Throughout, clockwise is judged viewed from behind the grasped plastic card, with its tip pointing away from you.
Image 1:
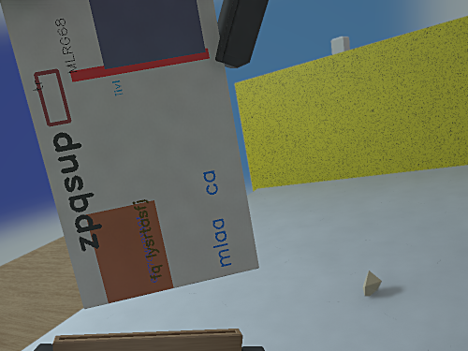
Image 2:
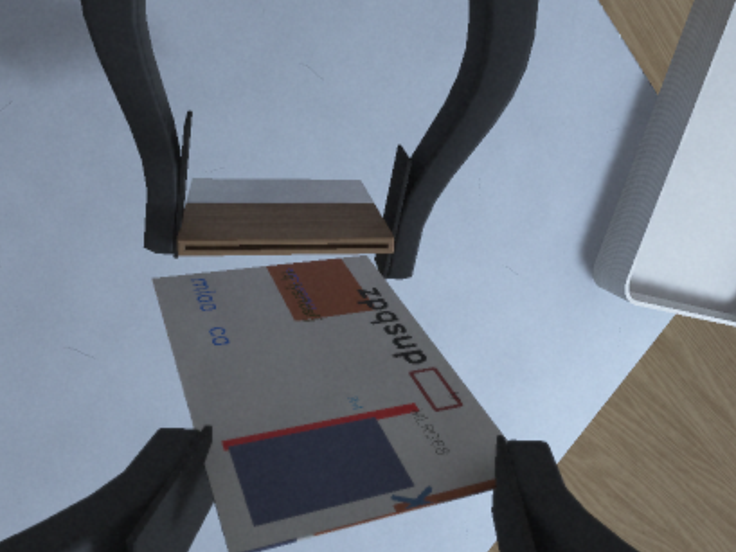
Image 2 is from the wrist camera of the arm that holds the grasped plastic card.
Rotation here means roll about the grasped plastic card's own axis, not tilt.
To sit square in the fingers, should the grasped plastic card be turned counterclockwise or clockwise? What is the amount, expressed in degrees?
4.2° counterclockwise
